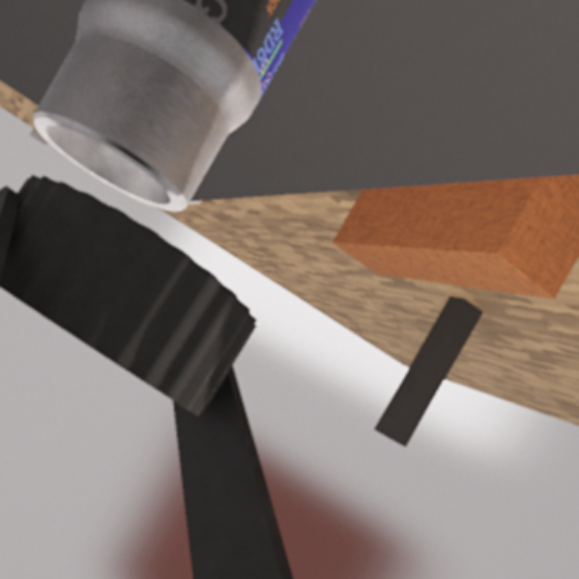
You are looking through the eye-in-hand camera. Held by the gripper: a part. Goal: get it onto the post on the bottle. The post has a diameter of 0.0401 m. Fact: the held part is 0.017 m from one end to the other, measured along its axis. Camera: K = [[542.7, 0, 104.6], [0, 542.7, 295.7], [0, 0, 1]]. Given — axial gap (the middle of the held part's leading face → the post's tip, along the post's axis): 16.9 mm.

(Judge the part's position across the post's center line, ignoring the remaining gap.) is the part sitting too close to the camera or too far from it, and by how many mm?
too close to the camera, 31.0 mm
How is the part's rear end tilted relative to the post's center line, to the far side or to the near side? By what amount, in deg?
near side, 4°
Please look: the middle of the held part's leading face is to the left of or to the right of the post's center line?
right
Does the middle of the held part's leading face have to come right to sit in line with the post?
no
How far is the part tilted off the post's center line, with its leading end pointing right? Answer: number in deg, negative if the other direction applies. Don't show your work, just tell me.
4
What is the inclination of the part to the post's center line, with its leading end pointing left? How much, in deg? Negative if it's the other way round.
-4
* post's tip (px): (108, 167)
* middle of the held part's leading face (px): (138, 256)
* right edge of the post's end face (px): (180, 209)
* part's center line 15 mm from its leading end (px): (91, 329)
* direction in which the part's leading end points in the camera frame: [0.55, -0.83, 0.08]
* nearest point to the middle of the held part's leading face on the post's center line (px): (71, 231)
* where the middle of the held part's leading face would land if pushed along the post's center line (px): (187, 171)
